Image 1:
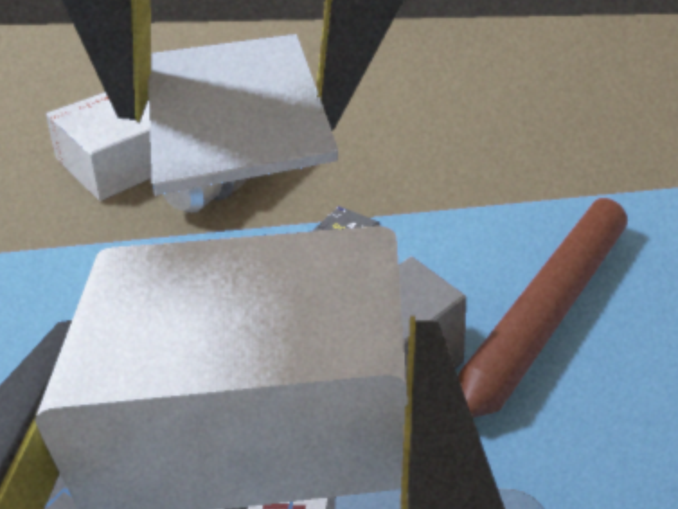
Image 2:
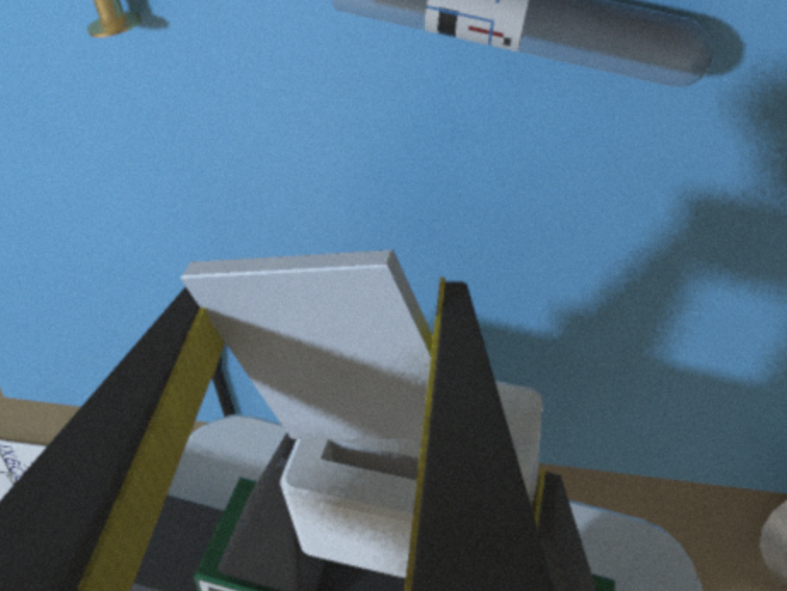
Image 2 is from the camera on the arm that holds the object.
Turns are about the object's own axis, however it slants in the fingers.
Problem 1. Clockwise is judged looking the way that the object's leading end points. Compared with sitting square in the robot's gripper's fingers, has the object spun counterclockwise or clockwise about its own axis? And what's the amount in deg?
Clockwise, 7 deg

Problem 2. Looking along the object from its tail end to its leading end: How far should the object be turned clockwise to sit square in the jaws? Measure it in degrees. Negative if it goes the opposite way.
-7

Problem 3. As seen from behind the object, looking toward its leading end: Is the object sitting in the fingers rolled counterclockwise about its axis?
No

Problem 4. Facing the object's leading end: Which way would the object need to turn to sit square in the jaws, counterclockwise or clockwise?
Clockwise
